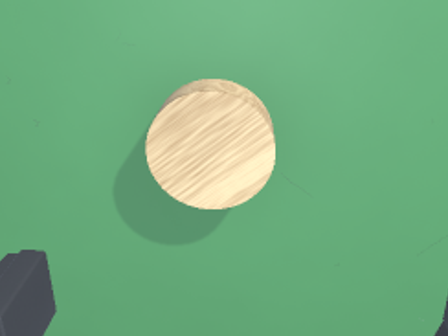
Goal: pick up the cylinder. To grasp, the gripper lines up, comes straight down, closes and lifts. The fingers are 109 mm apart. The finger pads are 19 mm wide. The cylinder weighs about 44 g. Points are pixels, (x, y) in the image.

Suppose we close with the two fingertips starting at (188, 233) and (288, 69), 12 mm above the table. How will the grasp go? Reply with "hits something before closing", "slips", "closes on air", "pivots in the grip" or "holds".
holds
